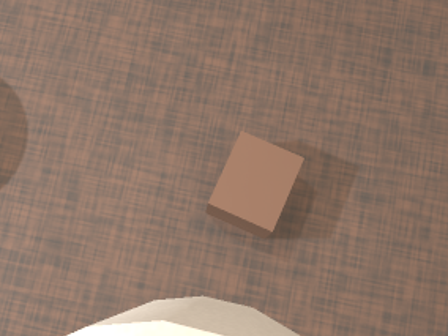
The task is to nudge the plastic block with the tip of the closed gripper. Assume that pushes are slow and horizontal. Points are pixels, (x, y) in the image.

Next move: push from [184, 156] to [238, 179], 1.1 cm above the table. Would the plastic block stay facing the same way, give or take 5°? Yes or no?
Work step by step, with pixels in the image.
In the image, it goes mostly right.
The center of mass is at [253, 186].
The push's line passes through the center of mass.
Pushing right, through the center of mass, slides it with almost no turn.
Answer: Yes
